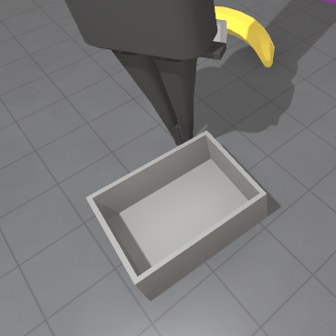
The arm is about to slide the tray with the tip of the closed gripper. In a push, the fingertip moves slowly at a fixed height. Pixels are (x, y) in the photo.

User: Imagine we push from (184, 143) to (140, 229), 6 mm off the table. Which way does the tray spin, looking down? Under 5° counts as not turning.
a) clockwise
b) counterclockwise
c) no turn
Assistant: b
